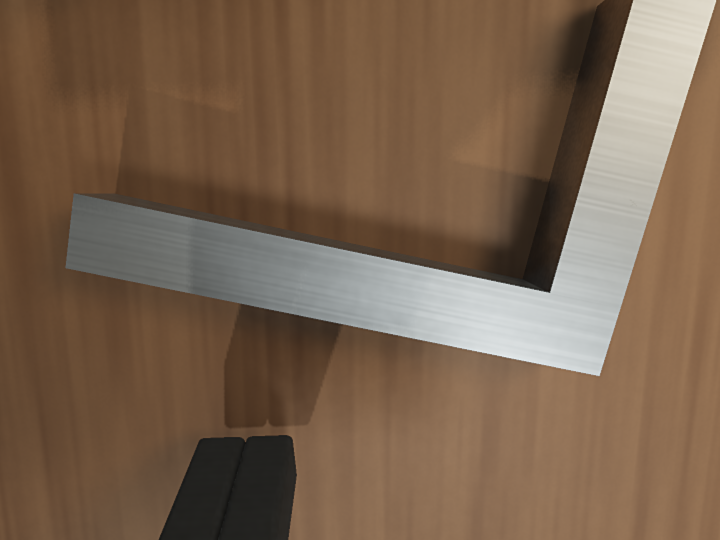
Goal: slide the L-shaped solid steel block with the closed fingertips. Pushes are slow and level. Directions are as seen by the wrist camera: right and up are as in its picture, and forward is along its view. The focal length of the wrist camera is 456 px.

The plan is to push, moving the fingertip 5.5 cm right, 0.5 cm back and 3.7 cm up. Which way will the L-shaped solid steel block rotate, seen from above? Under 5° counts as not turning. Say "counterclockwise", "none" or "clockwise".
counterclockwise
